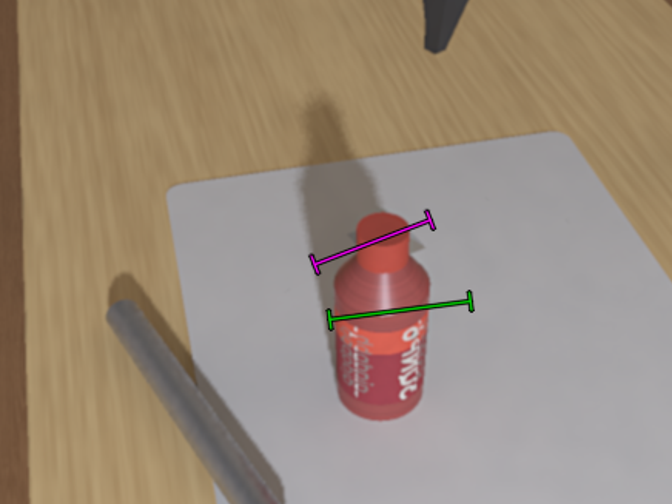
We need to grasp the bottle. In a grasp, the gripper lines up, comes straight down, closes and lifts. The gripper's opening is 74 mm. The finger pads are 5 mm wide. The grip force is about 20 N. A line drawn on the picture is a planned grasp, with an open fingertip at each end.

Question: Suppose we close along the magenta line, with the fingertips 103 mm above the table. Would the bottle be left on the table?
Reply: Yes
